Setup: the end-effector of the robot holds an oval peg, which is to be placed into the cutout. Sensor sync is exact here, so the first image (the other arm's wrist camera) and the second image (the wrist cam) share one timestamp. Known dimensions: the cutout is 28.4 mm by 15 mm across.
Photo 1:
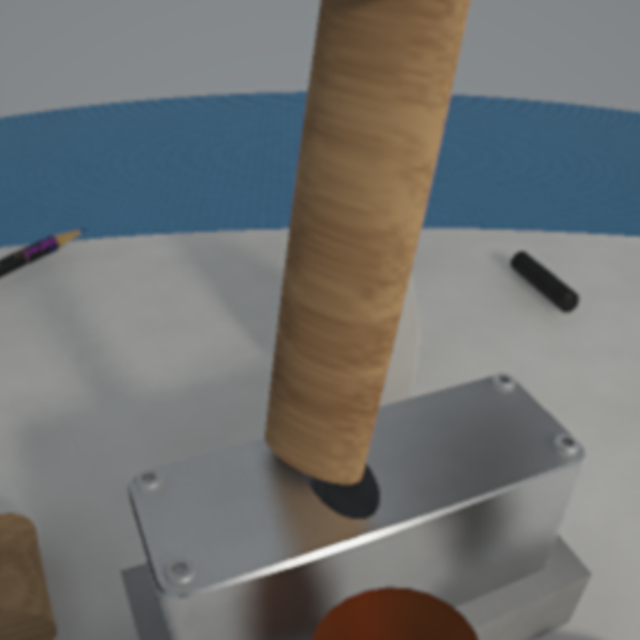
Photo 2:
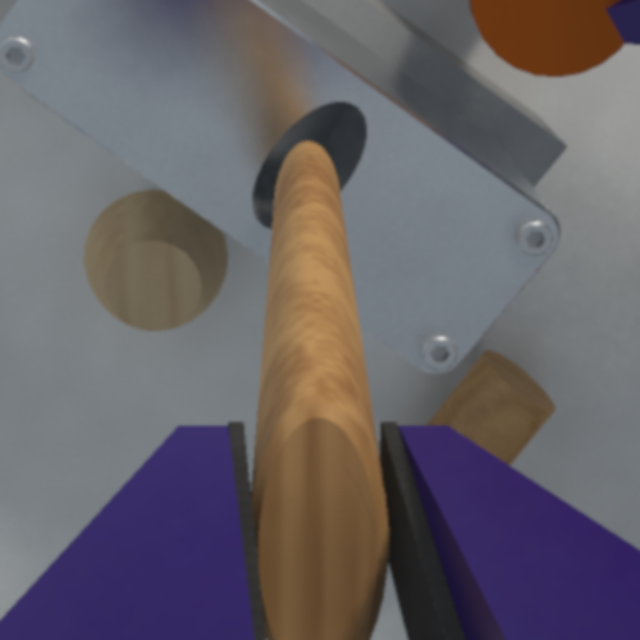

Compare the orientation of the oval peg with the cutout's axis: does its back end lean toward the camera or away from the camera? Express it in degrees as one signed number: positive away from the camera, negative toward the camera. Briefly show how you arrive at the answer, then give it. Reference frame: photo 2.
If it were straight, the oval peg would be seen about 22° from end-on
It's seen about 15° from end-on
Its back end leans 22 - 15 = 7° toward the camera, so its tip points away from the camera
Answer: -7
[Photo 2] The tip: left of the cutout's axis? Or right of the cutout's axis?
Left
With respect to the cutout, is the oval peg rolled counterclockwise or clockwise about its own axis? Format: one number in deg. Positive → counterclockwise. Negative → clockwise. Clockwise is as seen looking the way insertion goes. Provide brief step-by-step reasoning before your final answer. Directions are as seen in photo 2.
Across its tip, its midline runs from (279,208) to (335,210)
Matched to the cutout, that would run from (285,192) to (329,225)
So it's rolled about 36° counterclockwise
Answer: 36
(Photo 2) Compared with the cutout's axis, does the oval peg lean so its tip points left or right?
Right
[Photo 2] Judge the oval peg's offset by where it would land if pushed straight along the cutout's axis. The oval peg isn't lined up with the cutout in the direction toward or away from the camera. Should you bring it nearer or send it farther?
Nearer
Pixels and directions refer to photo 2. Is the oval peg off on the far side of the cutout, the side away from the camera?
Yes
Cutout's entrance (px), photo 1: (339,475)
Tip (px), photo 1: (311,458)
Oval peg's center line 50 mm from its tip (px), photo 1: (346,260)
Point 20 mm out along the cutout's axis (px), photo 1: (341,406)
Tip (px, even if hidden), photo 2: (307,209)
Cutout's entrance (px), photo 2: (309,166)
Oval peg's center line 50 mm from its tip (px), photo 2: (310,301)
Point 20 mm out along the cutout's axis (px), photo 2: (319,206)
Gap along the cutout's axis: 1.5 mm
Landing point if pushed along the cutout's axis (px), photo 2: (306,206)
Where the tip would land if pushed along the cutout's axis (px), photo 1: (311,463)
